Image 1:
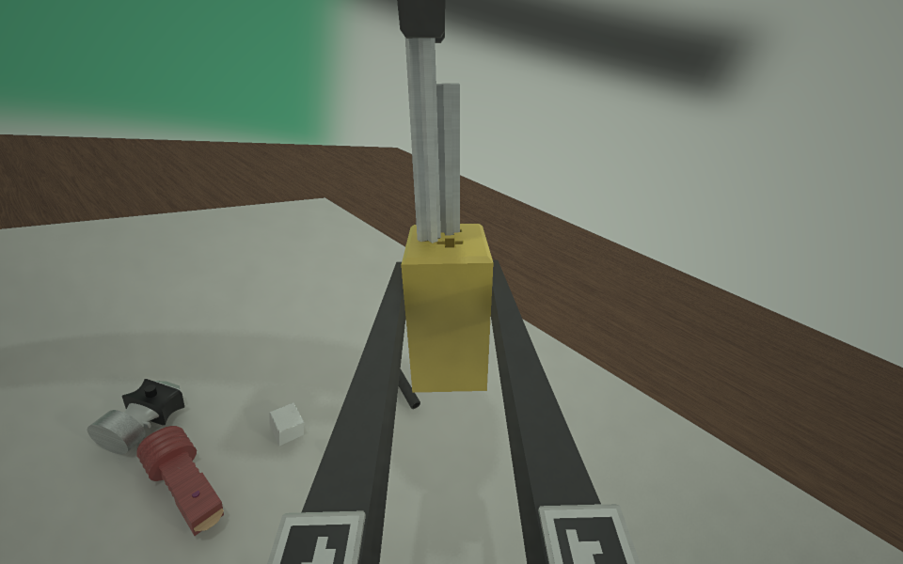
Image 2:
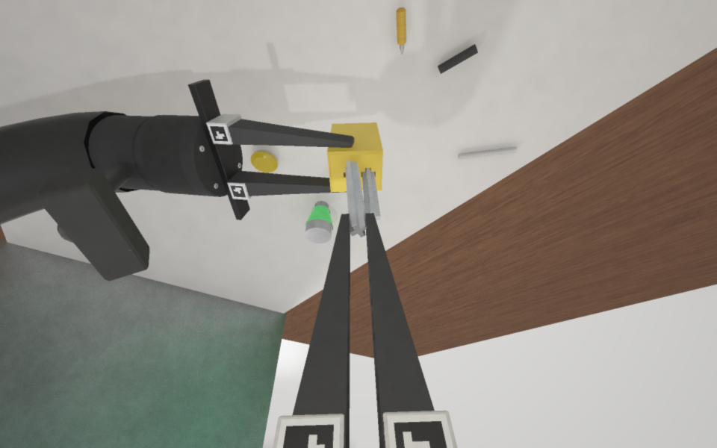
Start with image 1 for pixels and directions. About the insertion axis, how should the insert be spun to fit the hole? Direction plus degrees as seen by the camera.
CW 29°
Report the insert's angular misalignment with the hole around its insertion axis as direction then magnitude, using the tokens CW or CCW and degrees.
CCW 29
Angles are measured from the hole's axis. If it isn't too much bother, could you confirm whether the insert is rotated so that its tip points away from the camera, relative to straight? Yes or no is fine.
No
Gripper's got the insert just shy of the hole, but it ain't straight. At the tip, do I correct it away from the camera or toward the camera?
Away
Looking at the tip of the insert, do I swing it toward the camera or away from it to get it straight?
Away
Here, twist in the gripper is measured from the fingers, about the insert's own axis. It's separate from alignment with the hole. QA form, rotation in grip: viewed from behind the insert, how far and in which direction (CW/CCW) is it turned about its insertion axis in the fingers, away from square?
29° CCW
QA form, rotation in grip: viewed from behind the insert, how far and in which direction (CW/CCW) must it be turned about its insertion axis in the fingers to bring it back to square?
29° CW
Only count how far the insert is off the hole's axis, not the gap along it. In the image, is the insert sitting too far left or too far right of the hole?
Left
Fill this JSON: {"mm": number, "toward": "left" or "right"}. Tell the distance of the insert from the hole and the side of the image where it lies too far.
{"mm": 9, "toward": "left"}
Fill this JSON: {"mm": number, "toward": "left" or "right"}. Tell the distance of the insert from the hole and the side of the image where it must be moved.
{"mm": 9, "toward": "right"}
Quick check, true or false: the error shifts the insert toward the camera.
False
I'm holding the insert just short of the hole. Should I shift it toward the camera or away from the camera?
I should shift it toward the camera.
